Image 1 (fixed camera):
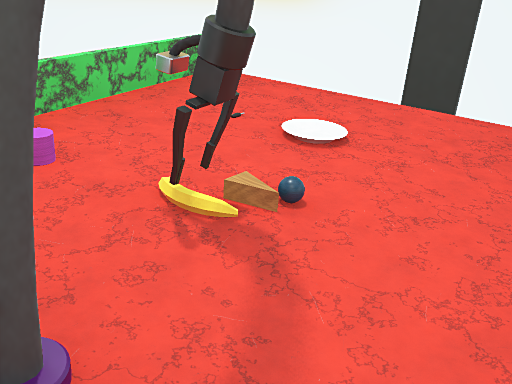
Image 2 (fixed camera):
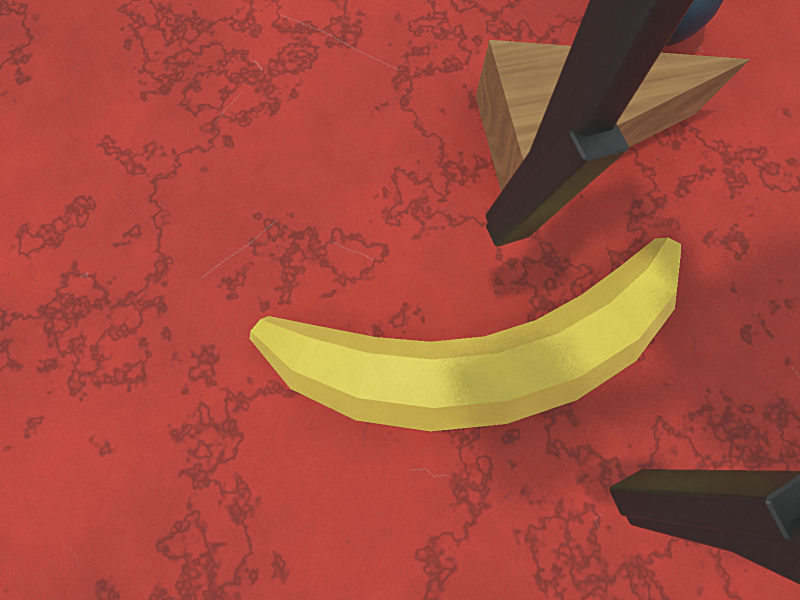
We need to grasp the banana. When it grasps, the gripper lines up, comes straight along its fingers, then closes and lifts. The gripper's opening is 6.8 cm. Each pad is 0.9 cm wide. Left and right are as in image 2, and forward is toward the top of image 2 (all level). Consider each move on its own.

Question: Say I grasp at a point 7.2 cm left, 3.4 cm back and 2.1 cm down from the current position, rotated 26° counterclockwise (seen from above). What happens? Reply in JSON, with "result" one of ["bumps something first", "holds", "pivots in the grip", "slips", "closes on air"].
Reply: {"result": "closes on air"}

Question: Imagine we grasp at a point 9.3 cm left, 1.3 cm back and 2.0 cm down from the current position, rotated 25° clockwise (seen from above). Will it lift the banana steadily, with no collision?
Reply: No

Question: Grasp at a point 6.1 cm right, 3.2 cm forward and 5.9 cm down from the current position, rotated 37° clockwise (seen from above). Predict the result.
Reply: A finger hits the table on the way in.
